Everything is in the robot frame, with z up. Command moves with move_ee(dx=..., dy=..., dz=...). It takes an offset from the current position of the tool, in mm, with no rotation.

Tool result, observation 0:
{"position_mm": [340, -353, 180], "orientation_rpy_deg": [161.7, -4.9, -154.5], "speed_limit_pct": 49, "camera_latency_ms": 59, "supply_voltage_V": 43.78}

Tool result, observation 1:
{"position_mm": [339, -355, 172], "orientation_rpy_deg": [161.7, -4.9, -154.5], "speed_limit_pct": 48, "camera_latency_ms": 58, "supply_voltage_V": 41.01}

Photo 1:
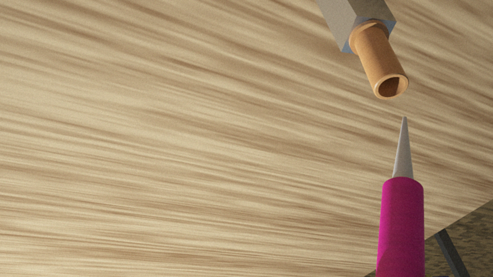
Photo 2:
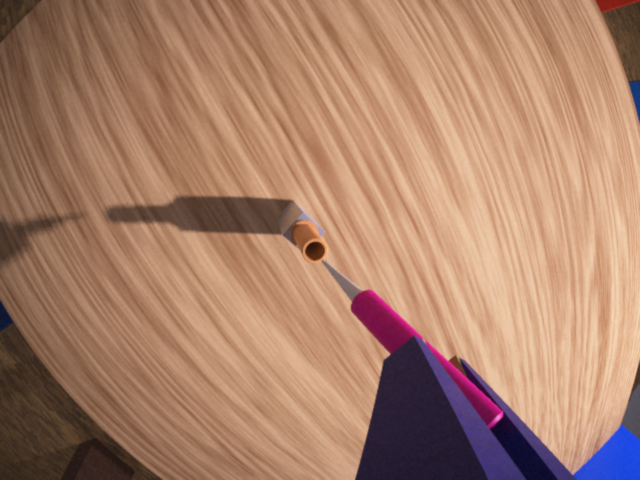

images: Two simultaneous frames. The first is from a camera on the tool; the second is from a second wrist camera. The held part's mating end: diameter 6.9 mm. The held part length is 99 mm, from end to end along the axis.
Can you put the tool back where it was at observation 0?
move_ee(dx=1, dy=2, dz=8)
